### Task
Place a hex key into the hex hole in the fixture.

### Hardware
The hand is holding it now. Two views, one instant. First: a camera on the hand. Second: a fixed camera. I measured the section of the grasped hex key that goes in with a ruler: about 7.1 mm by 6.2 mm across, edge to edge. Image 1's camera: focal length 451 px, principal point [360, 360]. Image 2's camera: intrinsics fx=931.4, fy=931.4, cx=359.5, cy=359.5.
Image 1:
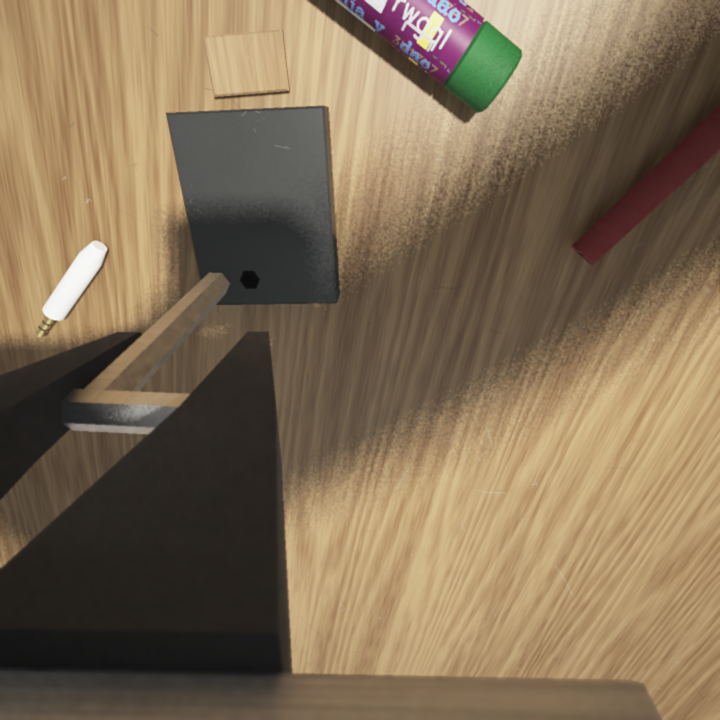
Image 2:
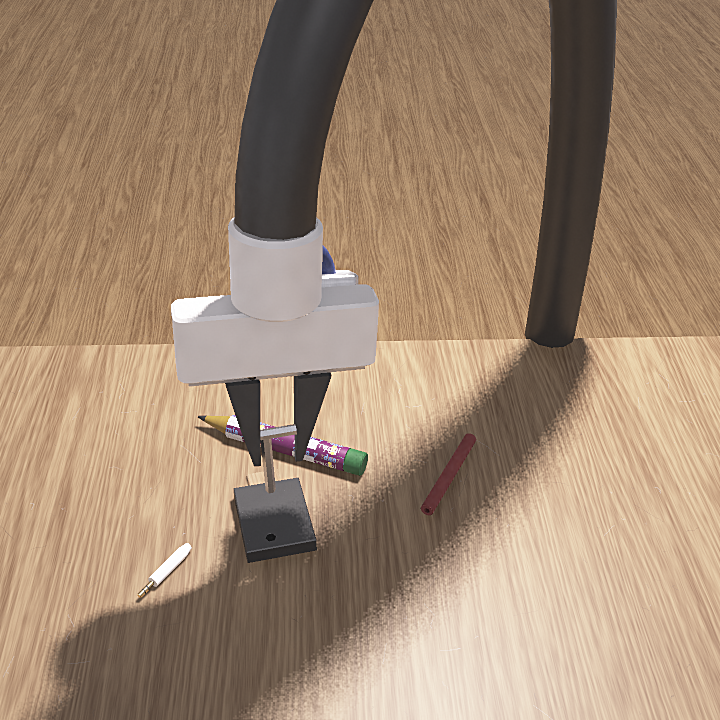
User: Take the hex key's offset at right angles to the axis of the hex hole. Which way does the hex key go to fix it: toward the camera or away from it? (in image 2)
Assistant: Toward the camera, 10.7 mm.
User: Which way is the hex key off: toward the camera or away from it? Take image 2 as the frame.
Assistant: Away from the camera, 10.7 mm.
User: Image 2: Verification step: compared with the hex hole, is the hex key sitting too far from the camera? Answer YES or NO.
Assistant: YES
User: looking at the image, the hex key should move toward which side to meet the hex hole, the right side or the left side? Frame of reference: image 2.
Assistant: the left side
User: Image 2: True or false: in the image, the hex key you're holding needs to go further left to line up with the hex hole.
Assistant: True
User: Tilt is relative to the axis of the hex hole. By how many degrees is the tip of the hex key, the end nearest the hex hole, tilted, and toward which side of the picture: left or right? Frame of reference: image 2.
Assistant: 2° to the right
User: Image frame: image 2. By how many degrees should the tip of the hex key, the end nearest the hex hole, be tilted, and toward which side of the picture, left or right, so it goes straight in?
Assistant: 2° to the left
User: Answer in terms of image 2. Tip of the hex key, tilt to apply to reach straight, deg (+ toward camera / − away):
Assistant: 5°
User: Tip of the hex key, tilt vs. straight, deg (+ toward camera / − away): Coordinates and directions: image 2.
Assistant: -5°
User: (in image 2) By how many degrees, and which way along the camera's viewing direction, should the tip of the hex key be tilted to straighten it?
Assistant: 5° toward the camera
